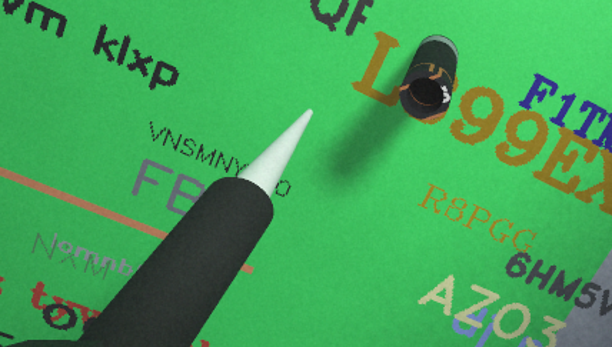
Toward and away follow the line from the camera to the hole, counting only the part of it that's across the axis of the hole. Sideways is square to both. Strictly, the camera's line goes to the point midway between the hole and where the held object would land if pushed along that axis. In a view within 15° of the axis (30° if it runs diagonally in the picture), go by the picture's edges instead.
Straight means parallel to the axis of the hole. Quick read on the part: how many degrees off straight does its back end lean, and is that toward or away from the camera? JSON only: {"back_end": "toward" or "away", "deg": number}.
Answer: {"back_end": "away", "deg": 10}
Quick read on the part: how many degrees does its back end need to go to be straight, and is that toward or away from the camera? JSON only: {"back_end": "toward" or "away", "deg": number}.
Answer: {"back_end": "toward", "deg": 10}
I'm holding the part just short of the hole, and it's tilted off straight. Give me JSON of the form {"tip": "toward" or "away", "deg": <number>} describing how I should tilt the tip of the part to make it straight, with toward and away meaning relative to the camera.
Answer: {"tip": "away", "deg": 10}
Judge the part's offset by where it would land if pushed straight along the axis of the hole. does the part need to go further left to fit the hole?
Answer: no
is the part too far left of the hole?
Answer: yes
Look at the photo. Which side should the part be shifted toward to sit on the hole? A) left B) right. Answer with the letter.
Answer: B
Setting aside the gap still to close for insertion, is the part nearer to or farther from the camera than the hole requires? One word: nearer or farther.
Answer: farther
